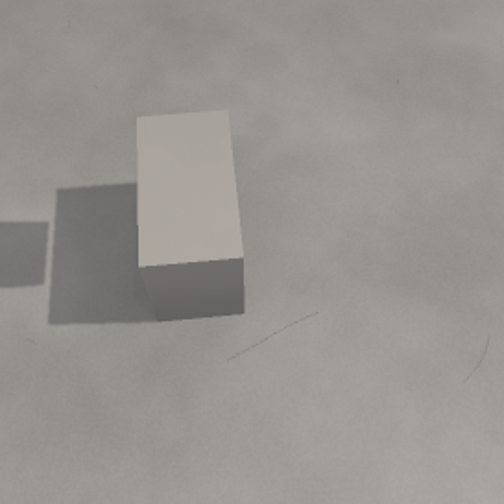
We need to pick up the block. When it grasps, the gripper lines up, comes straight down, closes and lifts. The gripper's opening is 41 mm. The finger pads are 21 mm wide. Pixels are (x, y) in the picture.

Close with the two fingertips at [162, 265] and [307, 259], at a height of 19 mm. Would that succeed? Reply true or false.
false
